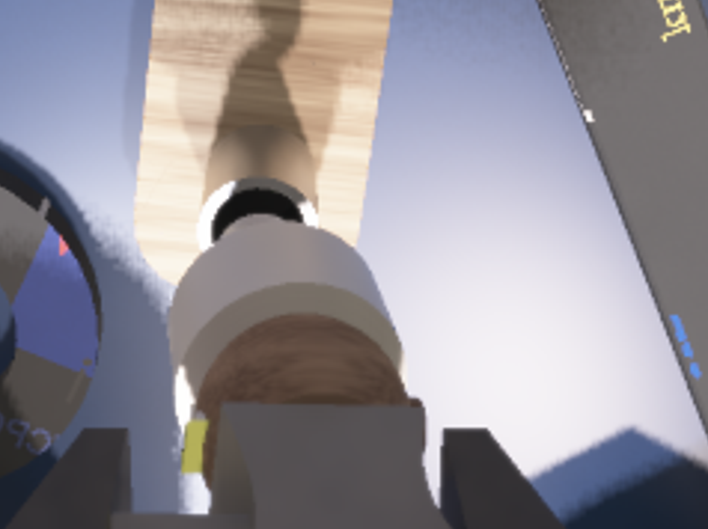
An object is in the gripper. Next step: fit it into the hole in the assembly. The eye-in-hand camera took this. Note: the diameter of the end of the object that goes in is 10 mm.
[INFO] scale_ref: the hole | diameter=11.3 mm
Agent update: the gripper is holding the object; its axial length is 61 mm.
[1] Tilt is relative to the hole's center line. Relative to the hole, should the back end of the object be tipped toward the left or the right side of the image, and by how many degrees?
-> Toward the left side, 8 degrees

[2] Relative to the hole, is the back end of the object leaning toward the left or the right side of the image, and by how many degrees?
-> Toward the right side, 8 degrees
